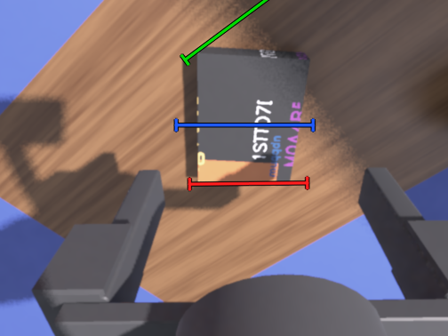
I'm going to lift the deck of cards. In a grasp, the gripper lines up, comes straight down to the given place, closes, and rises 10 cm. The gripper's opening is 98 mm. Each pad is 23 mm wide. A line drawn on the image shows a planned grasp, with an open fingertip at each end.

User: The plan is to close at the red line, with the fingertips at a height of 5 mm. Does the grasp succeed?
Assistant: No.
